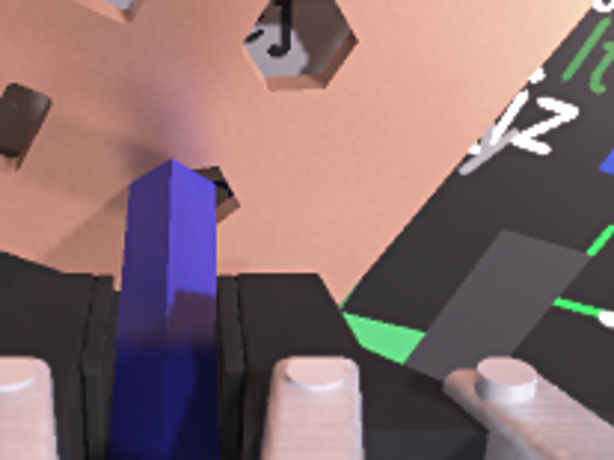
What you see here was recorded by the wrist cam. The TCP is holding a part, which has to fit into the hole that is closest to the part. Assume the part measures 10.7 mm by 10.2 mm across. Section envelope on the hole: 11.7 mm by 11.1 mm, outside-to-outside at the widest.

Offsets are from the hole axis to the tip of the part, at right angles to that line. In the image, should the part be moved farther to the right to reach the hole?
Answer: Yes
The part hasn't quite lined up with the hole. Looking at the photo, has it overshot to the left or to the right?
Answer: It has overshot to the left.
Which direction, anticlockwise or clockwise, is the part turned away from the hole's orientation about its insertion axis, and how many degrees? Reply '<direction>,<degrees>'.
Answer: anticlockwise,29
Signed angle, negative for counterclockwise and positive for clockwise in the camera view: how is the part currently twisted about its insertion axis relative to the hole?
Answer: -29°
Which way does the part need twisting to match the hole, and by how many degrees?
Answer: Clockwise, 29°
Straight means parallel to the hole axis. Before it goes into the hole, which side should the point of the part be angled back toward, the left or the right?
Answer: It should be angled back toward the left.
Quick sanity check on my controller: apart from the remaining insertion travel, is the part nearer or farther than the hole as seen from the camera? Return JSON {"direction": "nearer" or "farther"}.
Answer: {"direction": "nearer"}
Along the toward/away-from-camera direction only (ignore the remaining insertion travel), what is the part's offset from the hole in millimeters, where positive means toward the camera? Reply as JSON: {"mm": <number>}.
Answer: {"mm": 1.8}
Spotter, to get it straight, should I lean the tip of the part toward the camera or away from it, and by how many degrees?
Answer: Toward the camera, 3°
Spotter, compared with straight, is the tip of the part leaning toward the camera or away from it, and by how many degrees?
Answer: Away from the camera, 3°
